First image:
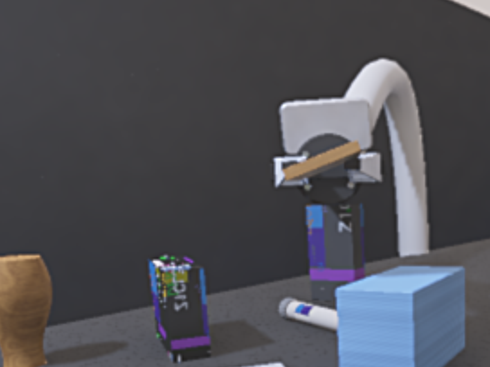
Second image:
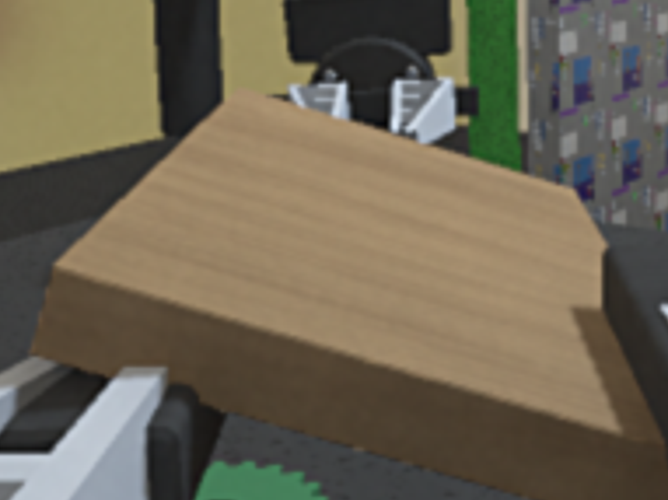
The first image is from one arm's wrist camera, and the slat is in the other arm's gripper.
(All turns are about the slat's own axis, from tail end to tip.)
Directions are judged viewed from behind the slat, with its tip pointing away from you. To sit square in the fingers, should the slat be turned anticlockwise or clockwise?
Anticlockwise
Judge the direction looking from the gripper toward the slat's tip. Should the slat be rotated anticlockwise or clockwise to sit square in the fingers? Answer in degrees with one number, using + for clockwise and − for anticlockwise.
-19
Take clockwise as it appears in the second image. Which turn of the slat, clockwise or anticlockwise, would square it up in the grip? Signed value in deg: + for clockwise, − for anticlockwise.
-19
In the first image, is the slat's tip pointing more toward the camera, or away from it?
Toward
